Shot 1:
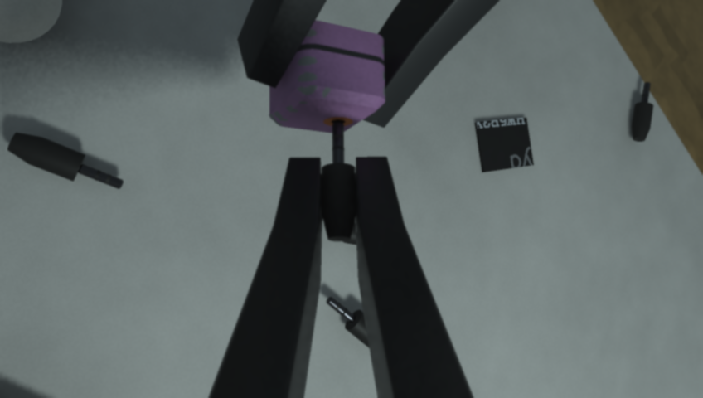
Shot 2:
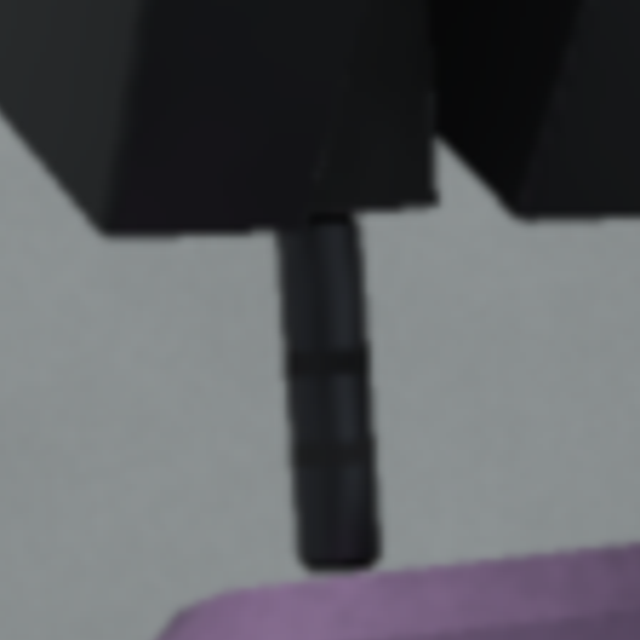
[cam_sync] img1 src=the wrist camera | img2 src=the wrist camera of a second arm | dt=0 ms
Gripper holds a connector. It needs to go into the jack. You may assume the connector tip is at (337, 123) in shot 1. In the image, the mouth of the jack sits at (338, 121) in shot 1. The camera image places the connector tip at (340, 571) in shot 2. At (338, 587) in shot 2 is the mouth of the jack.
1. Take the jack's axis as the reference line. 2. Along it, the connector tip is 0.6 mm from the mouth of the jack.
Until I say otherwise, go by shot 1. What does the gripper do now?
Tilt the connector's tail end 6° further from the camera, pivoting on its tip. Then guide it straight in.
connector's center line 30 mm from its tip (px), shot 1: (338, 223)
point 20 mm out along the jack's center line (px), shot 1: (338, 188)
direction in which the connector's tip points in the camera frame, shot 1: [-0.02, -0.96, 0.29]
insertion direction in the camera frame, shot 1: [-0.01, -0.98, 0.19]
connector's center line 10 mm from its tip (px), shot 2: (324, 317)
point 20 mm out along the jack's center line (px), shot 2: (277, 81)
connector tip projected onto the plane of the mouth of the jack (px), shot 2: (342, 586)
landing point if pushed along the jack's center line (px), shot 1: (337, 121)
